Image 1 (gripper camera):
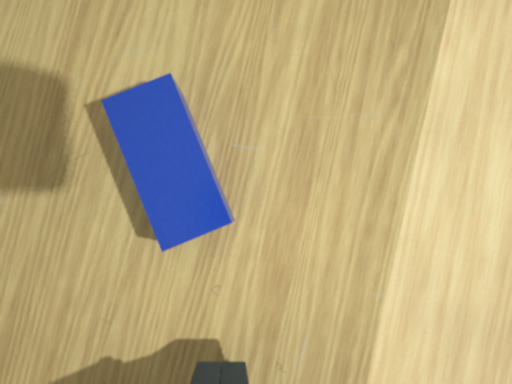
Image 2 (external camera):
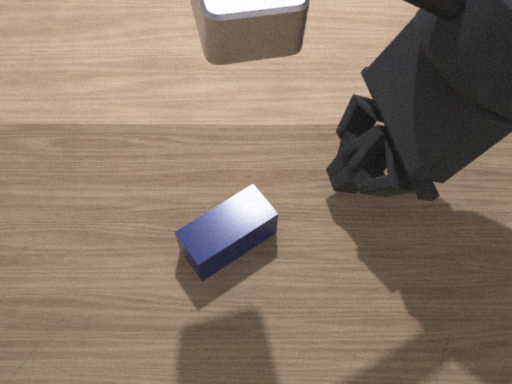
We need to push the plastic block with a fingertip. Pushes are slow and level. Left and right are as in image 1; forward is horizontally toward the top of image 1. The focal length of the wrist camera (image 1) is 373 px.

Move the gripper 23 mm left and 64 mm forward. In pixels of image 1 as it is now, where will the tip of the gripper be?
[159, 201]

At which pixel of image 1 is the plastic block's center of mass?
[173, 165]

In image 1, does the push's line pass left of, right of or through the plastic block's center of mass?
Left of it

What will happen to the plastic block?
It slides, and turns clockwise by about 20° (seen from above).
